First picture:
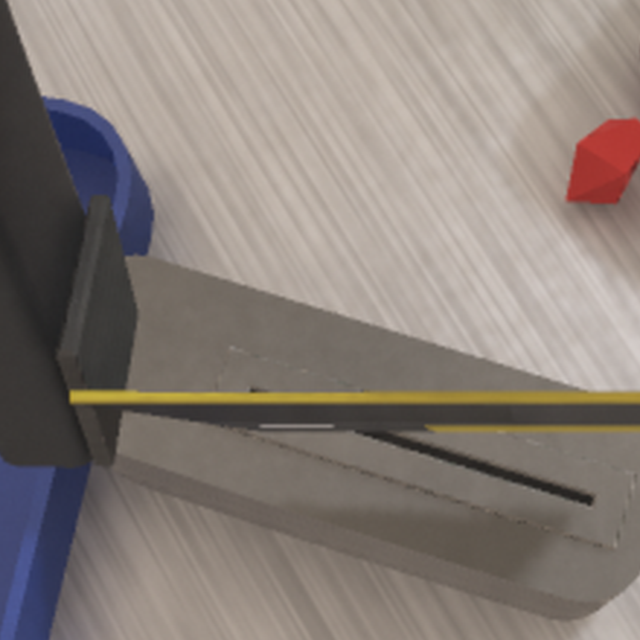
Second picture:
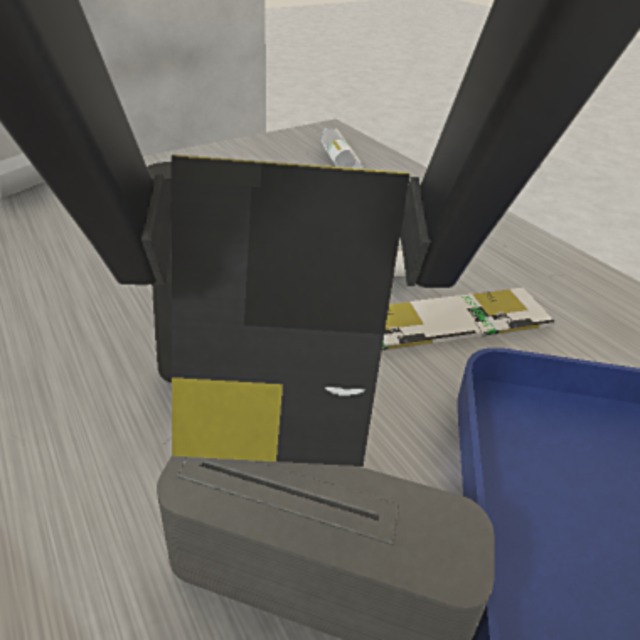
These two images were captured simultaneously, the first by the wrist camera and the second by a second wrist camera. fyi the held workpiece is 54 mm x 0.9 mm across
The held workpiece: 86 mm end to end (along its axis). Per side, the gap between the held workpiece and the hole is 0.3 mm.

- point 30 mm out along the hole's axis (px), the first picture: [413, 400]
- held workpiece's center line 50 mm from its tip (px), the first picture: [429, 415]
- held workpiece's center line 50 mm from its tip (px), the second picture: [280, 304]
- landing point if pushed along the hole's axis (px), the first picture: [453, 447]
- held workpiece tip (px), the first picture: [453, 429]
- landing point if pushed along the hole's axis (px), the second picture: [268, 488]
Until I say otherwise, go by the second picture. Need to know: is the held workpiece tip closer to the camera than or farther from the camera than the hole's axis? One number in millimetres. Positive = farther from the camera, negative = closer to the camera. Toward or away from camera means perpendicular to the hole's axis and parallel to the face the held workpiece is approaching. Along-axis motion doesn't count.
0.2
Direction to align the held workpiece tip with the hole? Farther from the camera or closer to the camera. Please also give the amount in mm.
closer, 0.2 mm
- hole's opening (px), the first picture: [418, 446]
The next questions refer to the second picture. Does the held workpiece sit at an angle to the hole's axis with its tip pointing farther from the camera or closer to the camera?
closer
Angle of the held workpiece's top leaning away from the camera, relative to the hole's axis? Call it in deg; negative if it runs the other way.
10.5
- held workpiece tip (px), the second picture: [268, 460]
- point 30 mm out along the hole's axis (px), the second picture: [287, 420]
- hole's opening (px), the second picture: [286, 488]
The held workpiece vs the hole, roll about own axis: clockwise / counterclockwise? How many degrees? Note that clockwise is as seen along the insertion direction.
counterclockwise, 17.4 degrees
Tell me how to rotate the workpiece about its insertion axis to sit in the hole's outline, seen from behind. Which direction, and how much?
Clockwise, 17.4 degrees
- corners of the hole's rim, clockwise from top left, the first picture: [254, 389], [589, 494], [586, 504], [250, 399]
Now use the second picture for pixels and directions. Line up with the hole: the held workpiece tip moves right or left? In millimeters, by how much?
right, 5.2 mm
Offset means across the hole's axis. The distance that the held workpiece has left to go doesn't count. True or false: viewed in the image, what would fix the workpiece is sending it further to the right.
True
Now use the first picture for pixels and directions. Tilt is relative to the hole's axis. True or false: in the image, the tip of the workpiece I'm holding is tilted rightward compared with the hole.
True
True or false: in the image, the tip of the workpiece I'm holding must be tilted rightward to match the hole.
False
